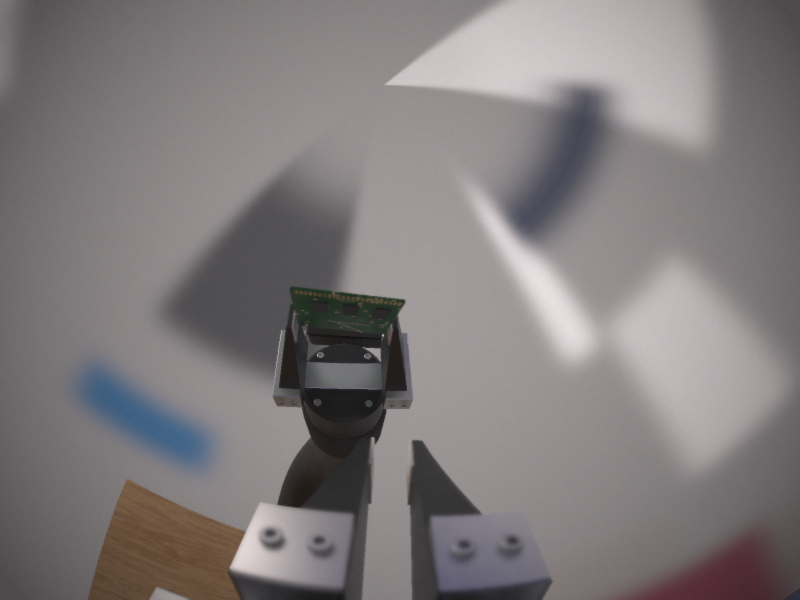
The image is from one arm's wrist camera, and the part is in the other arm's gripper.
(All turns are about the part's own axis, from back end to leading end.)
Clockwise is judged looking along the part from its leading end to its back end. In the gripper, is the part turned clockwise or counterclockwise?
clockwise
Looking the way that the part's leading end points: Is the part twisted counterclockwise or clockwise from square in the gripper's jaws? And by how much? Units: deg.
3.9° counterclockwise
